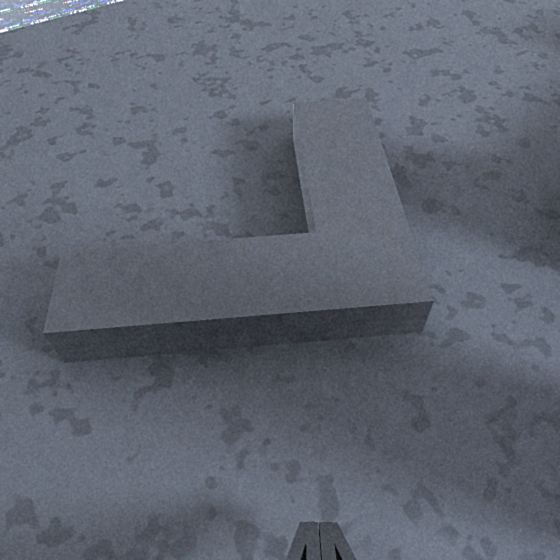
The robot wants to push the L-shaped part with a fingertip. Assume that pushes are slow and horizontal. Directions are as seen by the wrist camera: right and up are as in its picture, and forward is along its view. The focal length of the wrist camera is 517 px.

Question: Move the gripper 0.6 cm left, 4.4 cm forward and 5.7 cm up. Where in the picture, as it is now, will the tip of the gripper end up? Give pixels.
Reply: (288, 272)

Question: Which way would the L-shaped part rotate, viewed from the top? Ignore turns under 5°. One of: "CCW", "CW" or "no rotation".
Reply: no rotation
